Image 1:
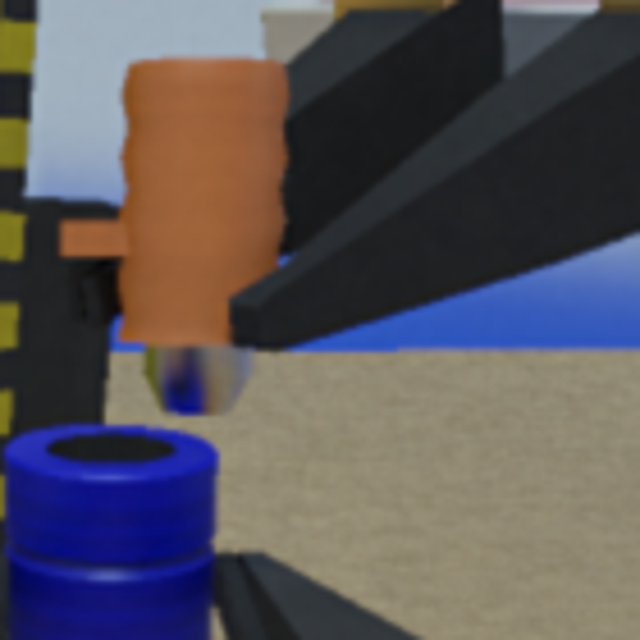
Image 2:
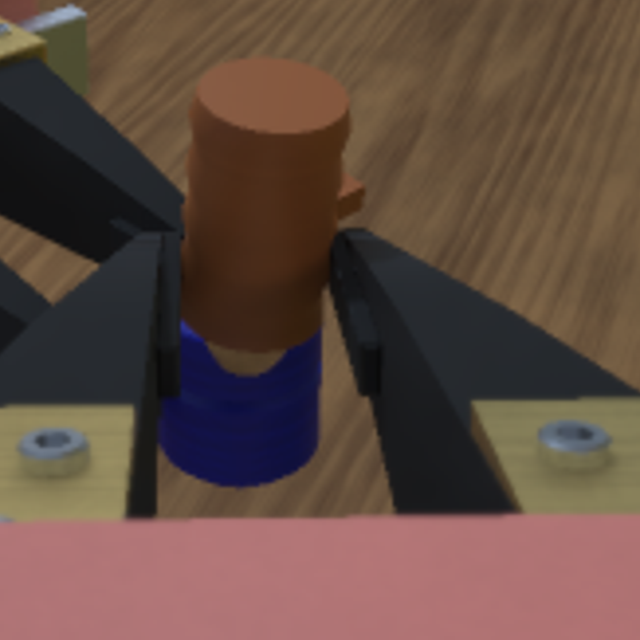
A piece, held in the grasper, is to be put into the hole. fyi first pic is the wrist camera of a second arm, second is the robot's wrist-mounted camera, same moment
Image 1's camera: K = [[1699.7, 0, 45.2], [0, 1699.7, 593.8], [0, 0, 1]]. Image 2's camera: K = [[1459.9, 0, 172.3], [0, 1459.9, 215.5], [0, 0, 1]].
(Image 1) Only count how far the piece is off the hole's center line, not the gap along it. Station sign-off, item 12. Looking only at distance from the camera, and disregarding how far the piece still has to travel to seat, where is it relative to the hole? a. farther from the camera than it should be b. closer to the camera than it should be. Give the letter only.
a

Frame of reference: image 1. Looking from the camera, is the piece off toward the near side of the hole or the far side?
Far side

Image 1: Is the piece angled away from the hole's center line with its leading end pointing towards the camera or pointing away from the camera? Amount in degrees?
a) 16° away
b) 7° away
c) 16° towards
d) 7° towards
d

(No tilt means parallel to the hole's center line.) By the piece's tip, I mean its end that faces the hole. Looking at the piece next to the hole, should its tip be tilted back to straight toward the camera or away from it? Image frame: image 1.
Its tip should be tilted back away from the camera.
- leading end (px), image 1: (196, 412)
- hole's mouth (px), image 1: (111, 448)
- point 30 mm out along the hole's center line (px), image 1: (115, 144)
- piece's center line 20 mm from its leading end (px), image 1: (201, 222)
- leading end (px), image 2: (244, 354)
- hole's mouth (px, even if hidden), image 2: (238, 297)
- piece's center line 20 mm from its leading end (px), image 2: (259, 217)
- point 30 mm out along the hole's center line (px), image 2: (238, 84)
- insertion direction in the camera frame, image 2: [0.02, 0.88, 0.48]
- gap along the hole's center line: 1.2 mm
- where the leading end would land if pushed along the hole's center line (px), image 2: (244, 362)
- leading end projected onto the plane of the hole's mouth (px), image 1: (196, 422)

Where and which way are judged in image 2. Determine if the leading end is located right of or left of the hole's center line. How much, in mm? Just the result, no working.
0.8 mm right

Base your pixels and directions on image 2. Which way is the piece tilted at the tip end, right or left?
Left

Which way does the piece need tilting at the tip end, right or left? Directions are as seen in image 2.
Right
